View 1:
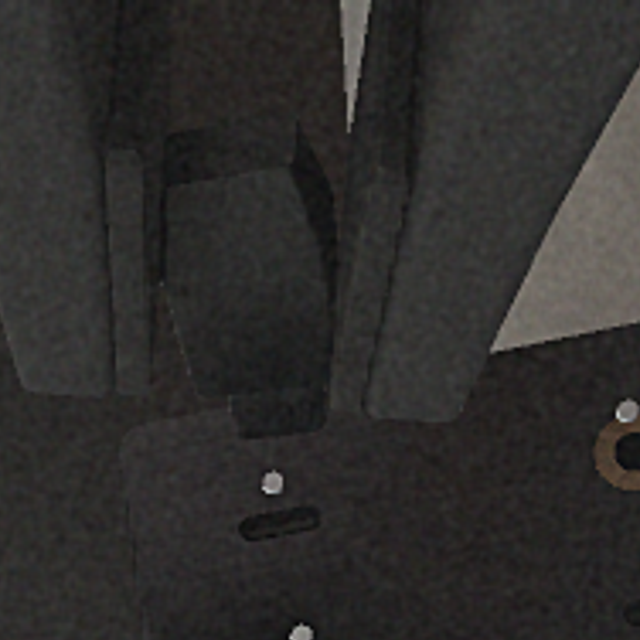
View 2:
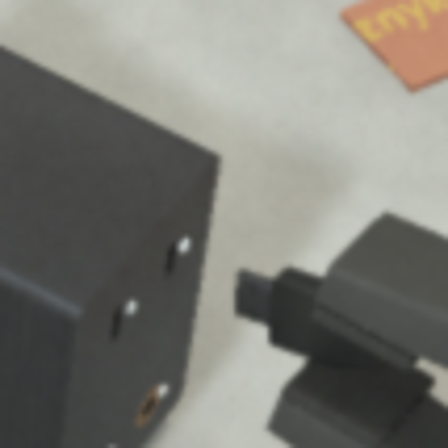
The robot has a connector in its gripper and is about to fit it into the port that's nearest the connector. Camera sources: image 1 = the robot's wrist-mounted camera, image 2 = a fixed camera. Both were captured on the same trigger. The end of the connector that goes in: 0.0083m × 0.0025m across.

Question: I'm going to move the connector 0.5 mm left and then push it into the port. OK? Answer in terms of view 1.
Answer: Not yet. That move goes the wrong way. Tilt the connector's tail end 11° right, pivoting on its tip. Roll it 14° counterclockwise, as seen from its tail end. Move the connector 0.5 mm right. Then slide it straight in.
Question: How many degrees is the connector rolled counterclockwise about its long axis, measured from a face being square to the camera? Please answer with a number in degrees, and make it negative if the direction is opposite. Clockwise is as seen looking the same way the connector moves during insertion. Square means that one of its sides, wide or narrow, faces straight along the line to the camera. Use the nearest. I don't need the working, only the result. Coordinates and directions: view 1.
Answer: -14
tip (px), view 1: (281, 424)
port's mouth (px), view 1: (280, 523)
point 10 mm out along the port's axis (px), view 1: (285, 447)
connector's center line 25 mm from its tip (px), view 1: (228, 149)
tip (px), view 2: (237, 291)
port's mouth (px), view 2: (170, 261)
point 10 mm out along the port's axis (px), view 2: (224, 289)
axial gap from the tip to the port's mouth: 12.1 mm
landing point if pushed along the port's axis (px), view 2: (172, 257)
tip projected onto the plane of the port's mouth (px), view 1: (275, 519)
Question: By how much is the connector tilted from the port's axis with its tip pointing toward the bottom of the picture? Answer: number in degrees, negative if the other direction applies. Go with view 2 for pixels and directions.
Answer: 8
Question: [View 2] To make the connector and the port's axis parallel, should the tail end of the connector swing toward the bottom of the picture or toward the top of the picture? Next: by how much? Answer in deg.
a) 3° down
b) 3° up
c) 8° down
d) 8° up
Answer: c
